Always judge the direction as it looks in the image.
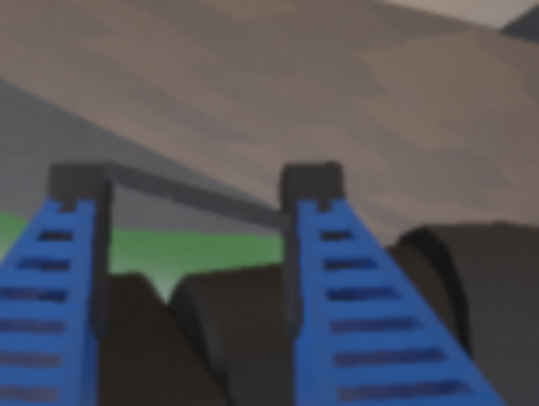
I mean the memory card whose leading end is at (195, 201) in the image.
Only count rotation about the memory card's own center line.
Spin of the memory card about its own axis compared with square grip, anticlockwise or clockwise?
Clockwise
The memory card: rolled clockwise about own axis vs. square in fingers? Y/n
Yes
